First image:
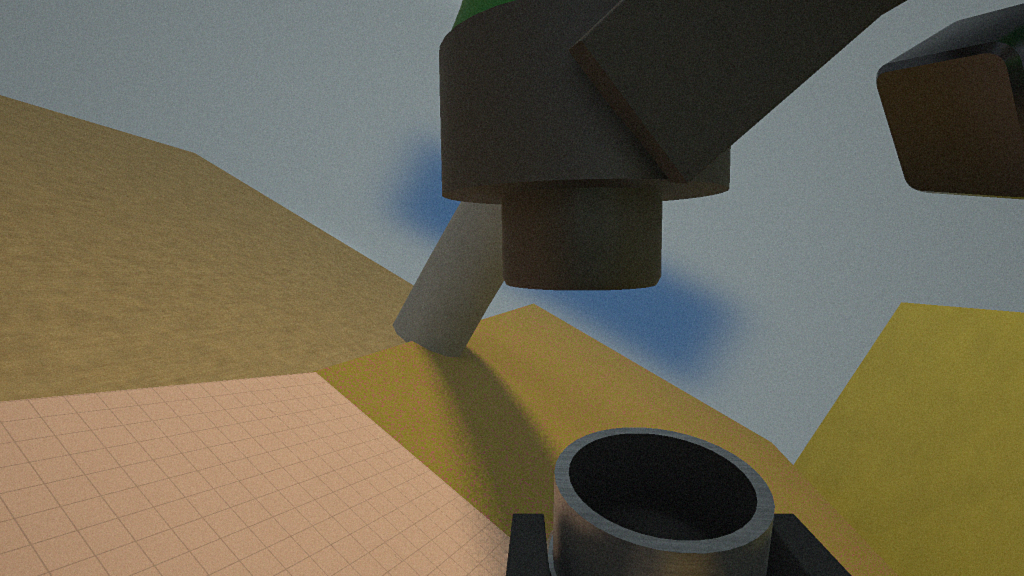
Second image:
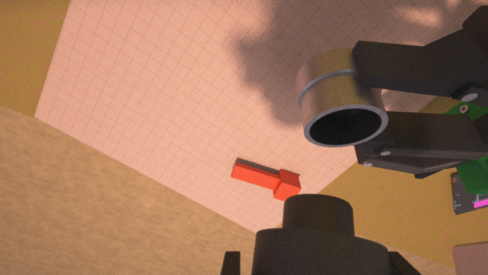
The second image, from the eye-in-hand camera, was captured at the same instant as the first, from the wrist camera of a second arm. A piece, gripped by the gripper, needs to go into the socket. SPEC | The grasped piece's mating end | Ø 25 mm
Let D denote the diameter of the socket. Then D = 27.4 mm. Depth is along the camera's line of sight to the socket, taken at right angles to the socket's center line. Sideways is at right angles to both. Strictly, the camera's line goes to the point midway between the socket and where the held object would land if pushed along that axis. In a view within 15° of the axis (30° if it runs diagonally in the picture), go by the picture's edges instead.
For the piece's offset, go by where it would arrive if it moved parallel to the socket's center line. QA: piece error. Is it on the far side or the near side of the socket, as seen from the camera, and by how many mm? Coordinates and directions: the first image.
Far side, 7.2 mm
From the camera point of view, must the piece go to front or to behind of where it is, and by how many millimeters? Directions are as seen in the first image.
To front, 7.2 mm
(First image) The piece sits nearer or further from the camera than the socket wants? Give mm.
Further, 7.2 mm.
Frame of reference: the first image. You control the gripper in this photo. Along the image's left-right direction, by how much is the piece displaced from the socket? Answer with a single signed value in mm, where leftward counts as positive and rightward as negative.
+13.5 mm
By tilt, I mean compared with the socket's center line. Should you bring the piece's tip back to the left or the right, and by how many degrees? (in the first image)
The left, 2°
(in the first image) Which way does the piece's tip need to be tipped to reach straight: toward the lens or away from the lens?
Away from the lens, by 7°.
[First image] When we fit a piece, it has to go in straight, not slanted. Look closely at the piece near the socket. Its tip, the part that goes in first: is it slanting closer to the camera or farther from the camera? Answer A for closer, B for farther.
A
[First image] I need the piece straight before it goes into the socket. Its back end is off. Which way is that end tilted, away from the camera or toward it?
Away from the camera.
